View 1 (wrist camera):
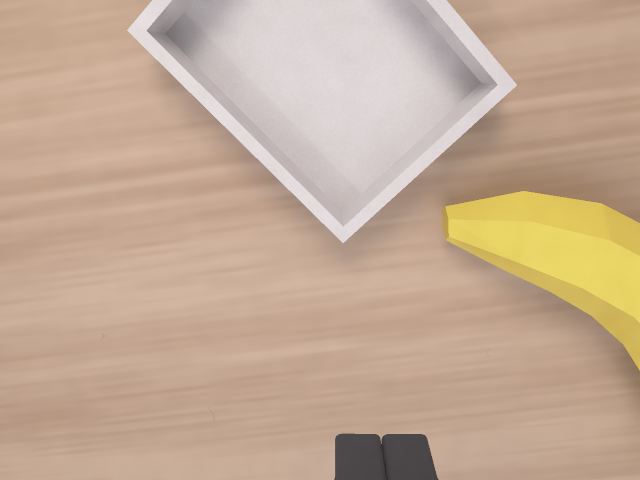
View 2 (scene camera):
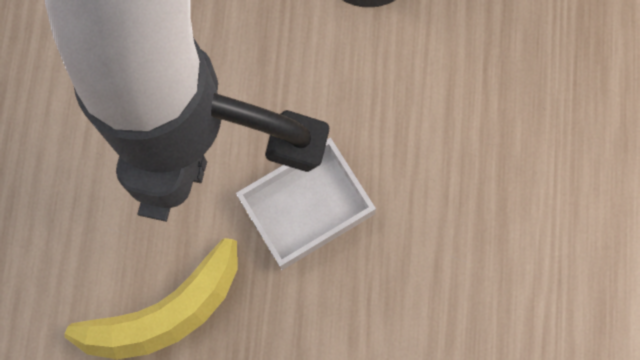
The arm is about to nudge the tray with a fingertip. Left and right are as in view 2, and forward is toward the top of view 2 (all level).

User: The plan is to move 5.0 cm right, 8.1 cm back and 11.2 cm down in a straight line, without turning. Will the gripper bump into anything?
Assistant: Yes
